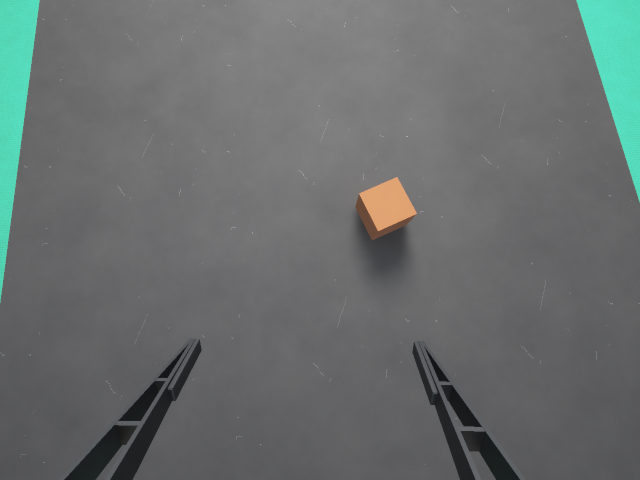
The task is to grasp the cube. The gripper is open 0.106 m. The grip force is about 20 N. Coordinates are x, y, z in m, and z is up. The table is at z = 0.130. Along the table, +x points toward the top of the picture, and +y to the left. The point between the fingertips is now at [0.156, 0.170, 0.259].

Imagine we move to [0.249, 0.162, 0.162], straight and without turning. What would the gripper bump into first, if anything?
The cube

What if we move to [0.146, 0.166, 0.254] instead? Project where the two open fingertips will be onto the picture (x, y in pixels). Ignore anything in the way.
[209, 364] and [418, 366]

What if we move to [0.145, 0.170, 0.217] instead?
[225, 355] and [395, 357]
